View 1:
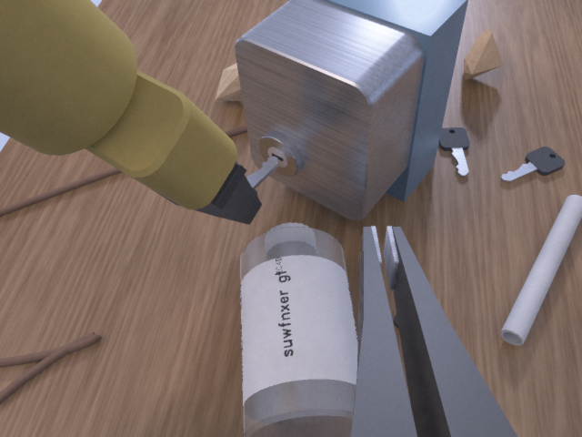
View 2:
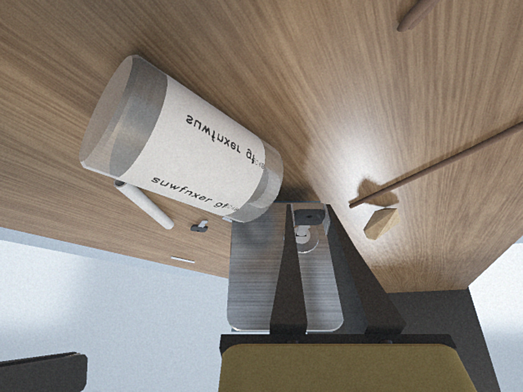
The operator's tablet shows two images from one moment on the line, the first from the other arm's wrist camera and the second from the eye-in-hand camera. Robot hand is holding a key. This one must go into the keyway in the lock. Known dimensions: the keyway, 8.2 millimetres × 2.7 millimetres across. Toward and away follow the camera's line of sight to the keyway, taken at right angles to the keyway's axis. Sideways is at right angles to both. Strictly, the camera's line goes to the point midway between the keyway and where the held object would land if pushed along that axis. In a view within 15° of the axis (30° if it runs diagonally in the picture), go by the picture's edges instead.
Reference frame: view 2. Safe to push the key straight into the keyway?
Yes. It's lined up and straight, so slide it straight in.
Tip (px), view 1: [276, 158]
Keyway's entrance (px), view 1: [277, 157]
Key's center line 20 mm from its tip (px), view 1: [253, 180]
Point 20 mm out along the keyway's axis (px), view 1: [254, 179]
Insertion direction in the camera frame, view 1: [0.61, -0.64, 0.47]
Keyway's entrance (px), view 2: [301, 234]
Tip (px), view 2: [301, 234]
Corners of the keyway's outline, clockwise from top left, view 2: [295, 233], [306, 233], [306, 236], [295, 236]
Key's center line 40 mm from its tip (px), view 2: [309, 214]
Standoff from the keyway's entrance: 1 mm
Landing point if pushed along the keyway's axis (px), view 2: [301, 234]
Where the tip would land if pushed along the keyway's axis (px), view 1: [277, 157]
